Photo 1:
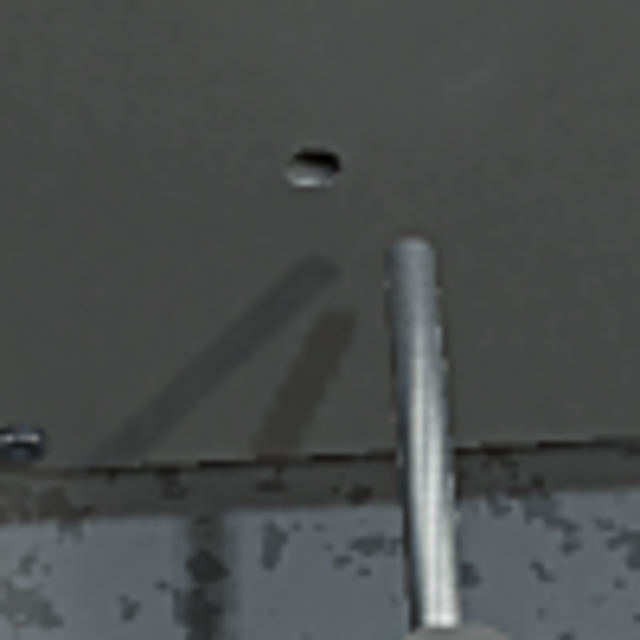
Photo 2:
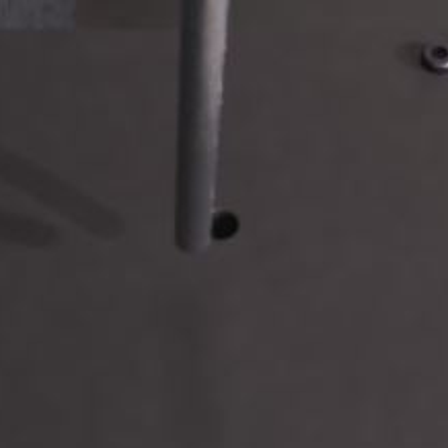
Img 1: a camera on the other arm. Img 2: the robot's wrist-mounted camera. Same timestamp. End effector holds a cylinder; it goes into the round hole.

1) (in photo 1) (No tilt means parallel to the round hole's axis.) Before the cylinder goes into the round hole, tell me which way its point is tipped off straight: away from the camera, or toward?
Away
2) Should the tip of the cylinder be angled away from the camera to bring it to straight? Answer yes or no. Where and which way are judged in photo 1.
no
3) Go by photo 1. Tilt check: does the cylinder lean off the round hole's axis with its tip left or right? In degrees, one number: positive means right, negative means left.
1
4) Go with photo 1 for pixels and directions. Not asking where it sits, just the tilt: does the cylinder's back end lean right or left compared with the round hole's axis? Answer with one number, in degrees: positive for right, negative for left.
-1
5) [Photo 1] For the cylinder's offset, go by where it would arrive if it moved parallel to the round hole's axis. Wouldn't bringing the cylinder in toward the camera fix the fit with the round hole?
Yes
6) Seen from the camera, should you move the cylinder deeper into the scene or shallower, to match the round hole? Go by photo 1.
Shallower
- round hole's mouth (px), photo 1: (312, 168)
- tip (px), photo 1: (408, 255)
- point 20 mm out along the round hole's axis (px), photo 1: (328, 364)
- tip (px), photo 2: (192, 239)
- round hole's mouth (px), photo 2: (220, 224)
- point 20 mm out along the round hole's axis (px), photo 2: (221, 110)
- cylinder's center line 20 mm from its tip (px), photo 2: (198, 115)
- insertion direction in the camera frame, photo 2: [0.00, 0.40, 0.92]
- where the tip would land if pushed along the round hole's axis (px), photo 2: (193, 274)
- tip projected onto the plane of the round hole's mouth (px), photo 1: (402, 188)
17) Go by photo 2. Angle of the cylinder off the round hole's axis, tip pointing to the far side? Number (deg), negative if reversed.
-1
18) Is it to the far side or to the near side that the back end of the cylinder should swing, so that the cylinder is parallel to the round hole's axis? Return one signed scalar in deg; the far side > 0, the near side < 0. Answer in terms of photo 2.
-1
